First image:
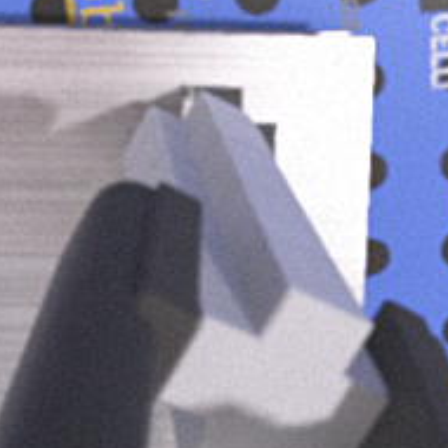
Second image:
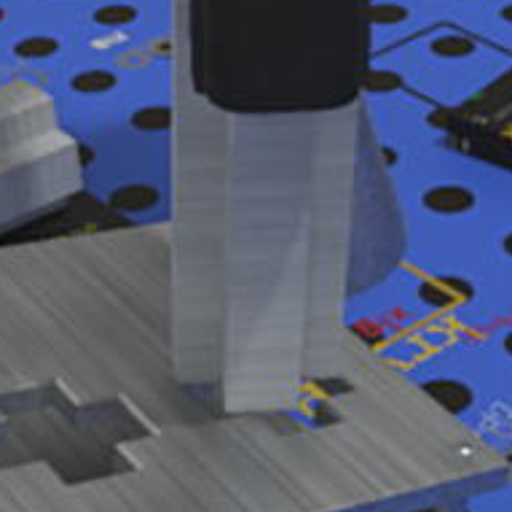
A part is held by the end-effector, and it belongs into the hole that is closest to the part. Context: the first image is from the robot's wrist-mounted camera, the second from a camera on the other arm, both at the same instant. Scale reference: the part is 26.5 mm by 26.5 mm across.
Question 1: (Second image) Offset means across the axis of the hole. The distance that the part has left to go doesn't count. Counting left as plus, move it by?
-3 mm
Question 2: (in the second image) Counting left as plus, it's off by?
3 mm
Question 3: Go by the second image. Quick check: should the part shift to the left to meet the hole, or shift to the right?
It should shift to the right.
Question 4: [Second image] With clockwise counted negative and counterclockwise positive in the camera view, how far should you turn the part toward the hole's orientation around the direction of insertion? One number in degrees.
+27°
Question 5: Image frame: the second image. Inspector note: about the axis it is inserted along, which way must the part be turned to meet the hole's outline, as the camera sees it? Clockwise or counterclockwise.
counterclockwise
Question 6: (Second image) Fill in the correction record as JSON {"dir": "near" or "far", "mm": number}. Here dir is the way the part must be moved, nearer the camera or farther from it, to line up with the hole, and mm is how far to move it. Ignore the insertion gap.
{"dir": "near", "mm": 3}
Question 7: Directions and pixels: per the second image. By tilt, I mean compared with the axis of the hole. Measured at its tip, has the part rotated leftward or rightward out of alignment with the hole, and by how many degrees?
Rightward, 5°
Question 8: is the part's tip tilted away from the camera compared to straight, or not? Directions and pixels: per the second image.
yes
